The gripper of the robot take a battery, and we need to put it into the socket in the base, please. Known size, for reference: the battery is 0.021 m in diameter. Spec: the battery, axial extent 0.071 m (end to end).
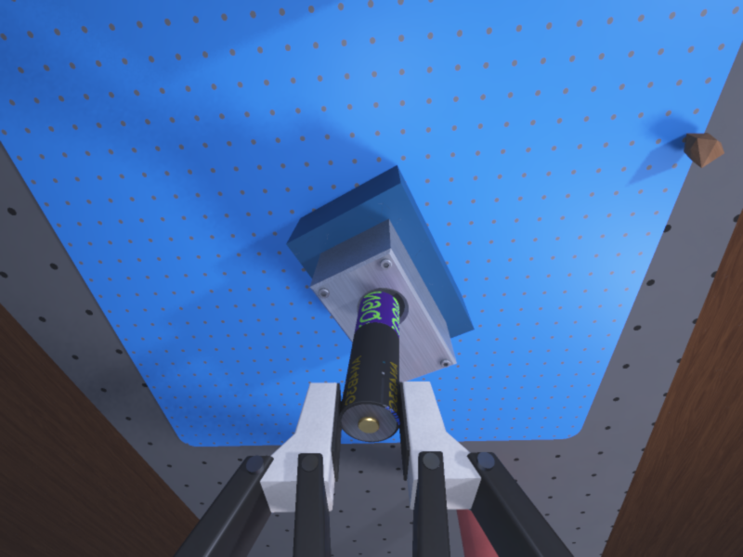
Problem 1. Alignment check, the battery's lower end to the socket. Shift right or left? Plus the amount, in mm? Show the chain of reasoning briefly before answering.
Tip at x=379, y=308, socket at x=382, y=309
Gap along the axis ≈ 0.8 mm
Pushed straight in, it lands at x=379, y=307
Its miss has a component of 3.6 px left
Scale that way ≈ 1.9 px/mm
Offset = 3.6 / 1.9 = 1.9 mm
Answer: 1.9 mm right
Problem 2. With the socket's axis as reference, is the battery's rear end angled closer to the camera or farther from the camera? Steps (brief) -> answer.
Tip at x=379, y=308
50 mm back along its center line: x=372, y=379
If it were straight, that would be at x=379, y=383
The difference has a component of 3.8 px closer to the camera
At about 1.76 px/mm, that's 3.8 / 1.76 = 2.2 mm
Its rear end leans asin(2.2 / 50) = 3° that way, so its tip points farther from the camera
Answer: closer
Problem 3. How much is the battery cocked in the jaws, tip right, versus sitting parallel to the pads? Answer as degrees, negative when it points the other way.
+5
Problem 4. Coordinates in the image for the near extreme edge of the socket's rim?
x=382, y=291
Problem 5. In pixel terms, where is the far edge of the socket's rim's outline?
x=382, y=326
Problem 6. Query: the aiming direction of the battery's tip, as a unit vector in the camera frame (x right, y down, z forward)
[0.07, -0.48, 0.87]
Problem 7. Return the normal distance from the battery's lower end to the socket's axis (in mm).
2.3
